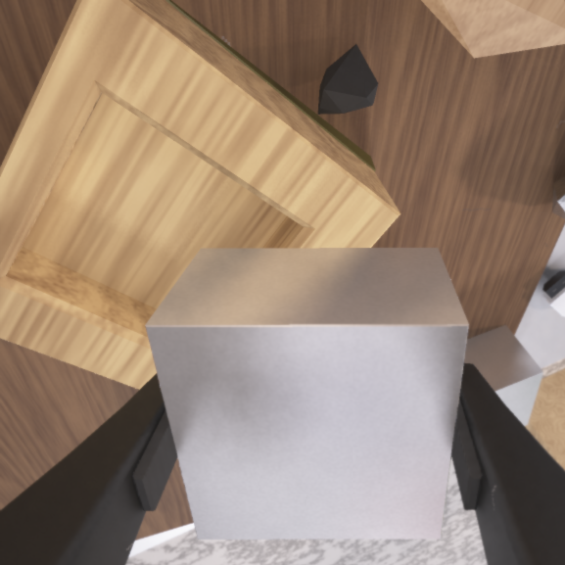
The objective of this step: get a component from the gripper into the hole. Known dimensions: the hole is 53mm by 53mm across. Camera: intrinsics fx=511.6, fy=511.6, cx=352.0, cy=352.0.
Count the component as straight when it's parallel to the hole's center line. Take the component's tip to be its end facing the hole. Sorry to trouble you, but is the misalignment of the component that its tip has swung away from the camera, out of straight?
Yes
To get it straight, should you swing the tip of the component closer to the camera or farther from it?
closer
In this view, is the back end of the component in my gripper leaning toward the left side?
Yes
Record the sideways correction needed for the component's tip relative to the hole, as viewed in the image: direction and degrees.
Left, 12°
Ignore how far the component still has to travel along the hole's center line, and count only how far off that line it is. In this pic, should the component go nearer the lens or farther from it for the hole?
Nearer
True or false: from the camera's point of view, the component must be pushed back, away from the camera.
False
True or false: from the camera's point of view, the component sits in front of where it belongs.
False
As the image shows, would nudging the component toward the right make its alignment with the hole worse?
Yes
